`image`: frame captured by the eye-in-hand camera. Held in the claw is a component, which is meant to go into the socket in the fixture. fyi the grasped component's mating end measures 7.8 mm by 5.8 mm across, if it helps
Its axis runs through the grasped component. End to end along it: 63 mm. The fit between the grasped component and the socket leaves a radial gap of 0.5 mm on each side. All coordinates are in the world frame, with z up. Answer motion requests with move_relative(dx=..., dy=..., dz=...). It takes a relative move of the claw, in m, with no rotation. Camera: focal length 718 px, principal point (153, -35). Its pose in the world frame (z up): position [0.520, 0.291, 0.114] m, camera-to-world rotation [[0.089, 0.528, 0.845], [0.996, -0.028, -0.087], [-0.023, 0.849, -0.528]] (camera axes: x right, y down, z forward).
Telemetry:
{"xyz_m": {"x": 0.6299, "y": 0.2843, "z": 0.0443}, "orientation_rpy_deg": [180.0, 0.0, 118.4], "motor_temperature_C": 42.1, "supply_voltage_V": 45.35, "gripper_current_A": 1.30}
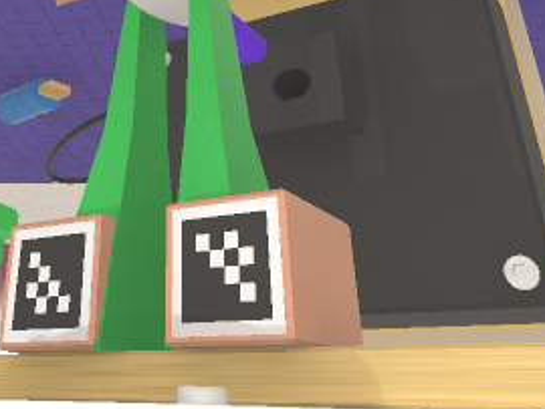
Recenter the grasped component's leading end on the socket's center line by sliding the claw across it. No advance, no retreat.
move_relative(dx=0.0000, dy=0.0000, dz=0.0000)
